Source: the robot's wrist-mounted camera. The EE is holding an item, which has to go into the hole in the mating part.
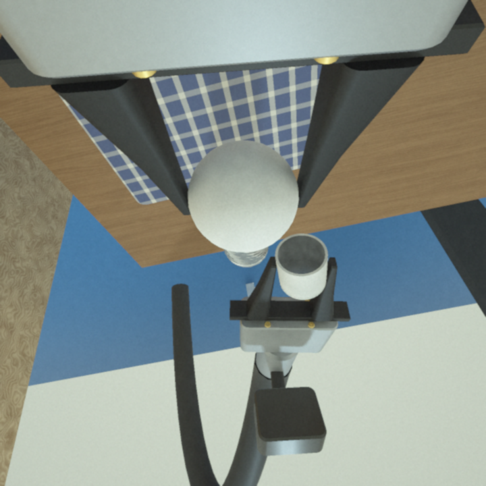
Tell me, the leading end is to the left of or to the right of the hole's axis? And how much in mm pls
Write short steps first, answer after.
Leading end at [246, 246], hole at [300, 253]
Gap along the axis ≈ 10.7 mm
Pushed straight in, it lands at [249, 256]
Its miss has a component of 51.4 px to the left
Scale that way ≈ 1.7 px/mm
Offset = 51.4 / 1.7 = 30.2 mm
So: Left, 30.2 mm
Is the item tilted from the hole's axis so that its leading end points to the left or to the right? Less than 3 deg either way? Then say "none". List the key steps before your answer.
Leading end at [246, 246]
50 mm back along its center line: [243, 202]
If it were straight, that would be at [226, 180]
The difference has a component of 14.4 px to the right
At about 2.32 px/mm, that's 14.4 / 2.32 = 6.2 mm
Its tail end leans asin(6.2 / 50) = 7° that way, so its leading end points to the left
So: Left
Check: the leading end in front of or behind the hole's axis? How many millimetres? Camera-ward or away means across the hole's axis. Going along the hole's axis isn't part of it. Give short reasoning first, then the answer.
Leading end at [246, 246], hole at [300, 253]
Gap along the axis ≈ 10.7 mm
Pushed straight in, it lands at [249, 256]
Its miss has a component of 5.8 px away from the viewer
Scale that way ≈ 1.4 px/mm
Offset = 5.8 / 1.4 = 4.1 mm
So: Behind, 4.1 mm
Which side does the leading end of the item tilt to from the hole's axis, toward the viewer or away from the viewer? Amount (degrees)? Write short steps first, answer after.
If it were straight, the item would be seen about 38° from end-on
It's seen about 21° from end-on
Its tail end leans 38 - 21 = 17° toward the viewer, so its leading end points away from the viewer
So: Away, 17 deg
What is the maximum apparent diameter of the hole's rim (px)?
48 px
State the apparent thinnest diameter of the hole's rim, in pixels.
38 px
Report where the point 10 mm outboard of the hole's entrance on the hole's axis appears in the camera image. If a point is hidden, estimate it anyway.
[300, 243]
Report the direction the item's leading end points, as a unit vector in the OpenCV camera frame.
[0.04, 0.38, 0.93]
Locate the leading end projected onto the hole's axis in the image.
[300, 242]
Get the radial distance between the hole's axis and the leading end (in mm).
30.5 mm
